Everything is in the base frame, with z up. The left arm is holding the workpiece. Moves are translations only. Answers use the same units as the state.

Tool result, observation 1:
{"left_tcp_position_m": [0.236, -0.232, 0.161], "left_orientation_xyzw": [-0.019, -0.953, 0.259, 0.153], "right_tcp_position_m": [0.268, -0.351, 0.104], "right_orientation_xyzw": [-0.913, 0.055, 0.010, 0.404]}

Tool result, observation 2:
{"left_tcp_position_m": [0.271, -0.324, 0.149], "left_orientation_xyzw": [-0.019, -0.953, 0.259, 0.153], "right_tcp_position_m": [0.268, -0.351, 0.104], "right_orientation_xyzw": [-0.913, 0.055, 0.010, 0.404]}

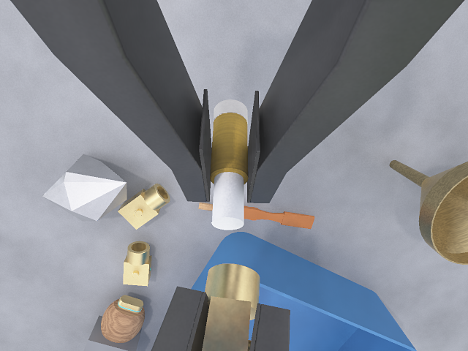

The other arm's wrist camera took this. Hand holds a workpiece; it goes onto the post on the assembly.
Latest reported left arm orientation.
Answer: [-0.019, -0.953, 0.259, 0.153]
